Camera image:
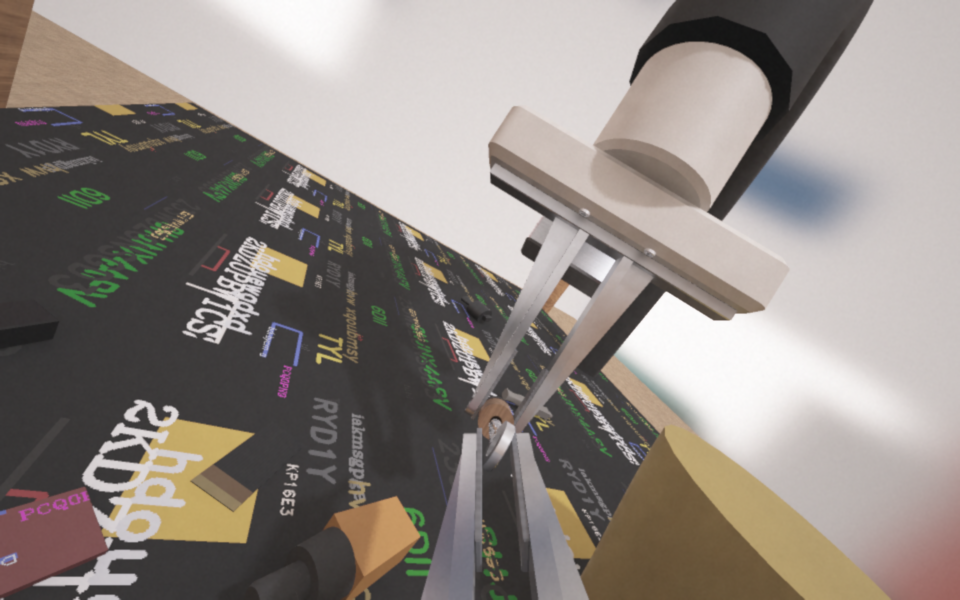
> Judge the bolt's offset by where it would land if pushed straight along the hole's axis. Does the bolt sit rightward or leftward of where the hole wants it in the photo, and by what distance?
Leftward, 1.0 mm

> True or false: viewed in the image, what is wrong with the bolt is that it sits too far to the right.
False

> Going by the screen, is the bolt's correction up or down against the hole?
The correction is down on the screen.

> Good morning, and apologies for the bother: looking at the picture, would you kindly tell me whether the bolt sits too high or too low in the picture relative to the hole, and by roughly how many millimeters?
Too high, by 3.4 mm
